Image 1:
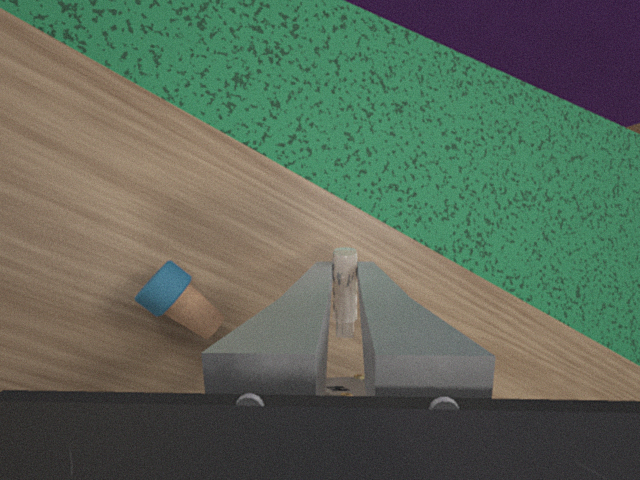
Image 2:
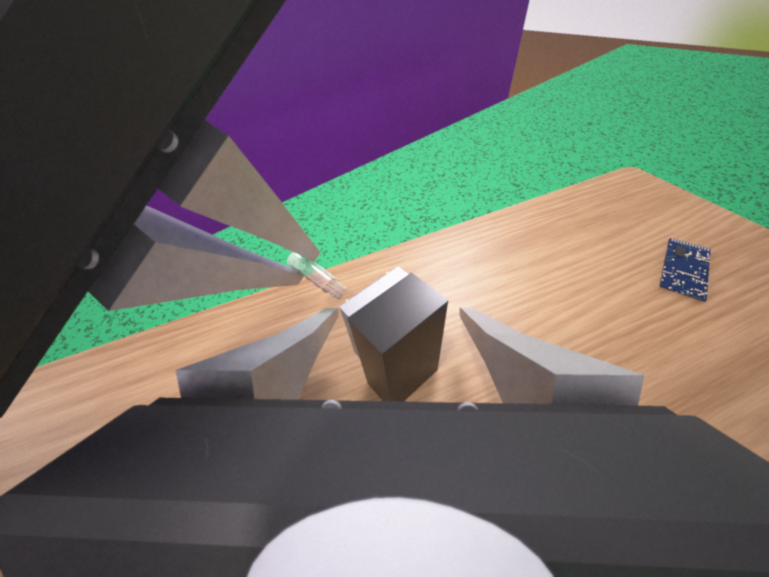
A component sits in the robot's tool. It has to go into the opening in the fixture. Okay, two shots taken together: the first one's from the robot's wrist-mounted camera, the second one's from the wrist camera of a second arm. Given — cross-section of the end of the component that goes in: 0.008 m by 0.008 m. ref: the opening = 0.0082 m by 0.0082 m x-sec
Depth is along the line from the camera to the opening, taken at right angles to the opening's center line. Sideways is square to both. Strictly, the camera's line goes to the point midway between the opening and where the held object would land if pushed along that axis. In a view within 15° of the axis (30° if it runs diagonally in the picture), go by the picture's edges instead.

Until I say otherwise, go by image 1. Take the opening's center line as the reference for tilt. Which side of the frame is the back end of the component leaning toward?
Left

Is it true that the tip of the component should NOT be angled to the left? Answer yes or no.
no

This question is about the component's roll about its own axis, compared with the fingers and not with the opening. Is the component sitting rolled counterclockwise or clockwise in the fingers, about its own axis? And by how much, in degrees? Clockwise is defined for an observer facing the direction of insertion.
Hard to tell from this view: probably between 19° clockwise and 9° counterclockwise. I'd look again from closer, or from another side.

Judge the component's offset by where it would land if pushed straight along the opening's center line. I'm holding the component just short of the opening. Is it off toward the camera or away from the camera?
It's off away from the camera.

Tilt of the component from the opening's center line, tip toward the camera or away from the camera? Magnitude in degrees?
21° away

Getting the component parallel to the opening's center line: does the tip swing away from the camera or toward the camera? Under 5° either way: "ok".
Toward

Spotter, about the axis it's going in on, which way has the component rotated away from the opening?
Clockwise

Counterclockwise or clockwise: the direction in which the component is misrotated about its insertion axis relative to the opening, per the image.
clockwise
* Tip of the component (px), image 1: (345, 334)
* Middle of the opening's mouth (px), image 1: (337, 388)
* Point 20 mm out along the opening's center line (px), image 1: (340, 343)
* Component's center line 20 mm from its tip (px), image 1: (344, 294)
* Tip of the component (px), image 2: (342, 294)
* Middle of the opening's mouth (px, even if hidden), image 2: (359, 317)
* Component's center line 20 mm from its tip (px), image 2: (318, 275)
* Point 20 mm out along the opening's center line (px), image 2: (339, 297)
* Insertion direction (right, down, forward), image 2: [0.64, 0.55, -0.53]
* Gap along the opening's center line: 24 mm
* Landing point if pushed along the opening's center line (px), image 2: (366, 317)
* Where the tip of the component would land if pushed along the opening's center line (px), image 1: (342, 386)
